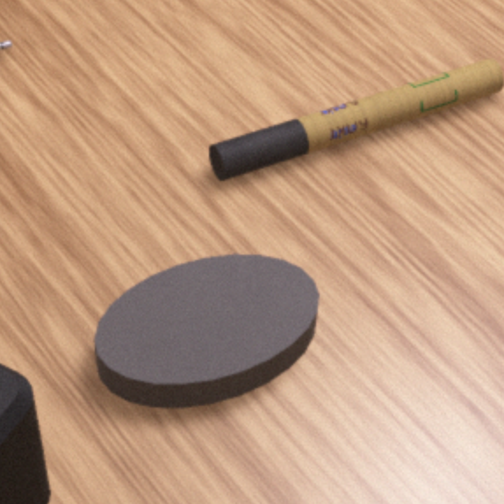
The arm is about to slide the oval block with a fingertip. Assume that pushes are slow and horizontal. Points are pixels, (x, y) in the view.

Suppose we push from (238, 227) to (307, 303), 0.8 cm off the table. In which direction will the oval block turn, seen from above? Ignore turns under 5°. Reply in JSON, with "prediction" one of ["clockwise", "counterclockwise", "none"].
{"prediction": "clockwise"}
